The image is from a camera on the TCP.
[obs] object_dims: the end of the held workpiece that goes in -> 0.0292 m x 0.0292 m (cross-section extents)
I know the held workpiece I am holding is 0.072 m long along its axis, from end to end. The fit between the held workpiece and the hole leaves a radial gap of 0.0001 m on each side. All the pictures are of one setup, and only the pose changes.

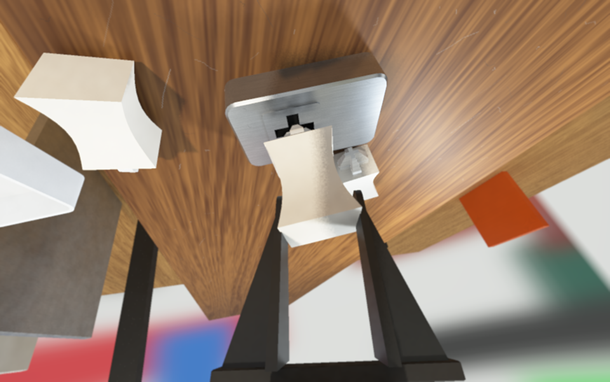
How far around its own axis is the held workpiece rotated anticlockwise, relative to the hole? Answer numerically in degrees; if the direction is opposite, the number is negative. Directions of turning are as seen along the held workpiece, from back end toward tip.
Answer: 2.7
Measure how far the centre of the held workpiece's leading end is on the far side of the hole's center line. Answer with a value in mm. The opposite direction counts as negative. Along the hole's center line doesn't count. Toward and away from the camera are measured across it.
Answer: -9.2
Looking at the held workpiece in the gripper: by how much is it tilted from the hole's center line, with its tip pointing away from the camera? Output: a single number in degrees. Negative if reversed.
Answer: -1.3
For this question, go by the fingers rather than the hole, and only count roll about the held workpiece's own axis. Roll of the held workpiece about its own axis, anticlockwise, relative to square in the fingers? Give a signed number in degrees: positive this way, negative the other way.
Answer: 2.5
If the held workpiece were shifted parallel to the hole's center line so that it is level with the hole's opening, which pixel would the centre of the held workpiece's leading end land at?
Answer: (293, 120)
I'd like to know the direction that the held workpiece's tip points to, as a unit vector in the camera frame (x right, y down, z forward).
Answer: [-0.21, -0.85, 0.48]
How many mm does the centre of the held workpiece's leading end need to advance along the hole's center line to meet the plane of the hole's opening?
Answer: 11.3 mm

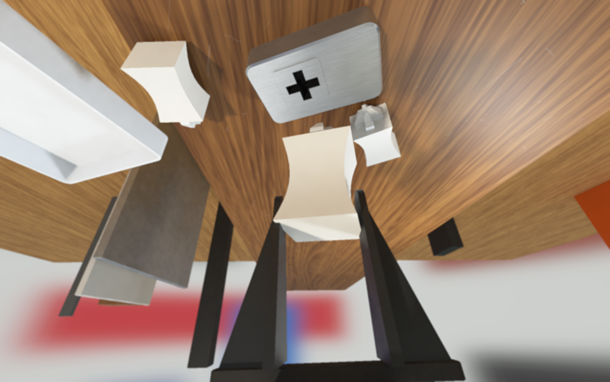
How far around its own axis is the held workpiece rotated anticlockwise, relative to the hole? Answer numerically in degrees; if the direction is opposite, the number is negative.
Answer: -2.0
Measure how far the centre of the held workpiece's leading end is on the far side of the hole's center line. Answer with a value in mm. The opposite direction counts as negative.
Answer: -13.5
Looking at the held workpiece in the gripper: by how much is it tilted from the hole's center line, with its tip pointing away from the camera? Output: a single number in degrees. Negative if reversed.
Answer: -0.7
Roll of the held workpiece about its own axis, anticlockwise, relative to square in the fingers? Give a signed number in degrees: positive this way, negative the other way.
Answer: 11.5
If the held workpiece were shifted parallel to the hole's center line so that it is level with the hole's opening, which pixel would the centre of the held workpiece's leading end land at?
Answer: (317, 70)
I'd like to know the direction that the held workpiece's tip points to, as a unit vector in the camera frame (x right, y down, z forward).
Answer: [0.04, -0.87, 0.49]
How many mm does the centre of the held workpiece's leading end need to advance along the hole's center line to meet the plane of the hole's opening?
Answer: 67.4 mm

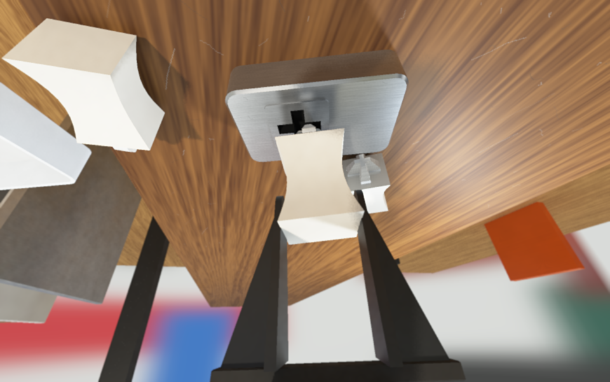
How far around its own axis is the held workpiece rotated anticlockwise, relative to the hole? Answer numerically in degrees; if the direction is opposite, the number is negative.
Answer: 0.0
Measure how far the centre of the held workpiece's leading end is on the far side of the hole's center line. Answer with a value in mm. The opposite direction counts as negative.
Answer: 2.5
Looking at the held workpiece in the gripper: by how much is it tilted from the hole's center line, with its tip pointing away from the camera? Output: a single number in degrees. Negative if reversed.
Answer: -0.6
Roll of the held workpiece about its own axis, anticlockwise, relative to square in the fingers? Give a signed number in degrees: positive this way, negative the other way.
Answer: 0.0
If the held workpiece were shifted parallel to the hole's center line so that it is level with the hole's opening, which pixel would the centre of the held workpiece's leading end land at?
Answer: (308, 130)
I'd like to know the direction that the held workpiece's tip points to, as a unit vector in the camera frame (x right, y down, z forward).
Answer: [-0.09, -0.86, 0.50]
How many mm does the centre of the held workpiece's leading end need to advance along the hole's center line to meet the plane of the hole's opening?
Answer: 1.6 mm

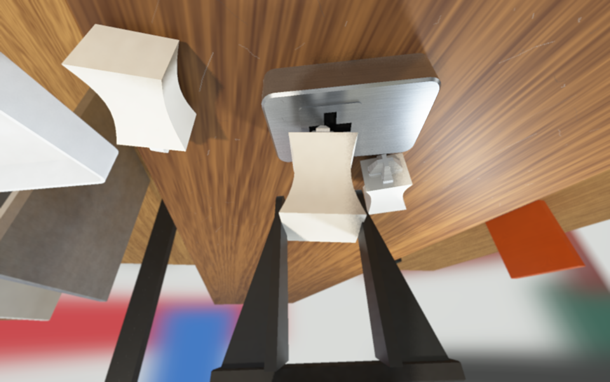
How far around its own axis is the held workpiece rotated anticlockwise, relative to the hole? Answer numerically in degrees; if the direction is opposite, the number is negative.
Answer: -2.8
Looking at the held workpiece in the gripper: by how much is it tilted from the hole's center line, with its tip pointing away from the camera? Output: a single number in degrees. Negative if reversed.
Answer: 2.6
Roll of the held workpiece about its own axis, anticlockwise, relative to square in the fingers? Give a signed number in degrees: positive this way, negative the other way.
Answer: -2.8
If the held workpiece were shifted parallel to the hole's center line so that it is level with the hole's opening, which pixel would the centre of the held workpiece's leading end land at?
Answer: (322, 129)
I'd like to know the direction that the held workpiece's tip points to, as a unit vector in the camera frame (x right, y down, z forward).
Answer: [0.05, -0.85, 0.53]
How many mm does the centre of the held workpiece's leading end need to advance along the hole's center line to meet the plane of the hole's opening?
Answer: 3.4 mm
